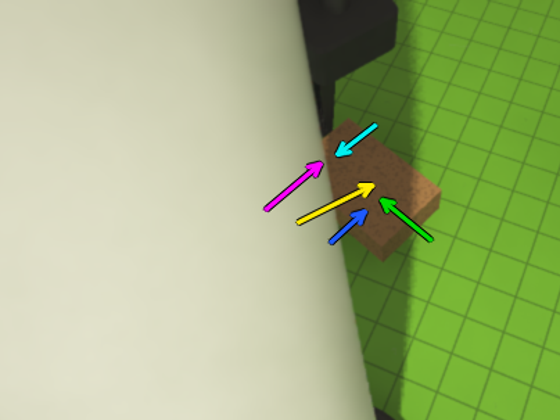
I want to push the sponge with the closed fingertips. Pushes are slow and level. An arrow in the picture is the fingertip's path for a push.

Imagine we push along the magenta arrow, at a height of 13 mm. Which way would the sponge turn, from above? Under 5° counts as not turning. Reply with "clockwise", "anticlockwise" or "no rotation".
clockwise
